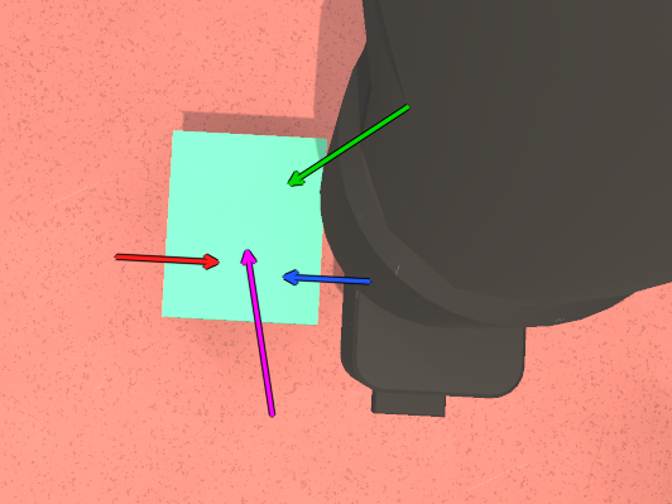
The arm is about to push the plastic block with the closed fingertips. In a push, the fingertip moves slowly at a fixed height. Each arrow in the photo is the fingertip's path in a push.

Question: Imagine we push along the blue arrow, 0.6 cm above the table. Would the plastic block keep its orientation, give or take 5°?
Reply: No
